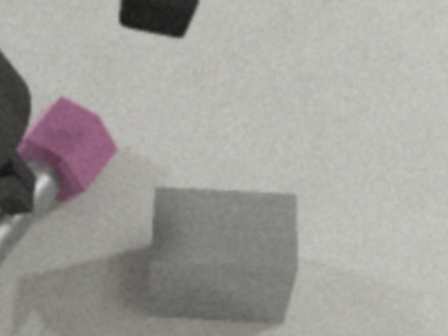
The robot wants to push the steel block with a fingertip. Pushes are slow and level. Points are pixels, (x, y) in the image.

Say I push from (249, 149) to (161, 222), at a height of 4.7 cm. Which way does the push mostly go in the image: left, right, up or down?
left

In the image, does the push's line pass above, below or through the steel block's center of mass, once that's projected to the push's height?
Above it

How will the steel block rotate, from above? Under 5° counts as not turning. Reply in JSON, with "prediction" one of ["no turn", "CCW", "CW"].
{"prediction": "CCW"}
